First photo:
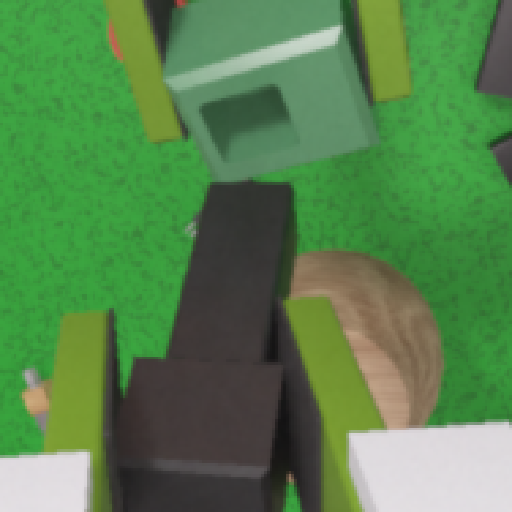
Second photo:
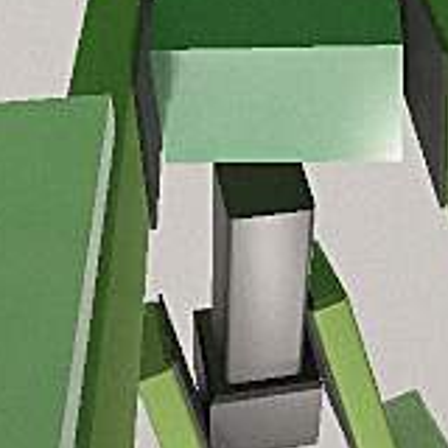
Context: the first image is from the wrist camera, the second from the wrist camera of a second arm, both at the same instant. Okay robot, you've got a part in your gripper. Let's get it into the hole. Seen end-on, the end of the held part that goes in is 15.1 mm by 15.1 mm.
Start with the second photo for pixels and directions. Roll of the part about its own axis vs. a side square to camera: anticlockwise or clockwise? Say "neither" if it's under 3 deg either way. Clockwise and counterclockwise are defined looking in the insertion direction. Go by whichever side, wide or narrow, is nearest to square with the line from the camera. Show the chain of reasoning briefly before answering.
Across its tip, its midline runs from (219, 187) to (306, 176)
Square to the camera, that would run from (219, 179) to (307, 184)
So it's rolled about 14° clockwise
Answer: Clockwise

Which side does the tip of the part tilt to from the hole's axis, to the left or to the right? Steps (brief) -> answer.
Tip at (263, 182)
50 mm back along its center line: (254, 370)
If it were straight, that would be at (279, 346)
The difference has a component of 27.1 px to the left
At about 5.09 px/mm, that's 27.1 / 5.09 = 5.3 mm
Its back end leans asin(5.3 / 50) = 6° that way, so its tip points to the right
Answer: Right

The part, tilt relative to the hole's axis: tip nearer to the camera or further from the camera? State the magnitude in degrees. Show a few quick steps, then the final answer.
Tip at (263, 182)
50 mm back along its center line: (254, 370)
If it were straight, that would be at (279, 346)
The difference has a component of 22.6 px nearer to the camera
At about 4.76 px/mm, that's 22.6 / 4.76 = 4.7 mm
Its back end leans asin(4.7 / 50) = 5° that way, so its tip points further from the camera
Answer: Further, 5 deg

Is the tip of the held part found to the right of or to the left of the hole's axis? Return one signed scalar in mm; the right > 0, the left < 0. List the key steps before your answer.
Tip at (263, 182), hole at (253, 99)
Gap along the axis ≈ 22.1 mm
Pushed straight in, it lands at (254, 90)
Its miss has a component of 1.9 px to the right
Scale that way ≈ 6.4 px/mm
Offset = 1.9 / 6.4 = 0.3 mm
Answer: 0.3

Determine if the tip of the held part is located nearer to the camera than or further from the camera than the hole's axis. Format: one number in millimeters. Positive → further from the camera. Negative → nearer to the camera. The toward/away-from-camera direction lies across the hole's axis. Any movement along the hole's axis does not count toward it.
2.0

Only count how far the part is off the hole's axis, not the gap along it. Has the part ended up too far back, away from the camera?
Yes

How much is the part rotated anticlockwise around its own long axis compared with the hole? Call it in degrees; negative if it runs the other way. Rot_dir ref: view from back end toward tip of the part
-14
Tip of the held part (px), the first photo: (253, 216)
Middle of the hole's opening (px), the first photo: (249, 125)
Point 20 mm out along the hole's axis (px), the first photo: (249, 199)
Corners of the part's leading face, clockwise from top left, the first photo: (206, 182), (294, 182), (298, 249), (215, 247)
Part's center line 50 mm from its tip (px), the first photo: (208, 446)
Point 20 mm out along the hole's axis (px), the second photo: (261, 183)
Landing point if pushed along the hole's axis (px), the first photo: (253, 133)

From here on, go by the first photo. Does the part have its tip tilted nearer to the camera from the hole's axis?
No

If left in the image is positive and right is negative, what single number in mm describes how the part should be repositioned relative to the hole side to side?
+0.7 mm
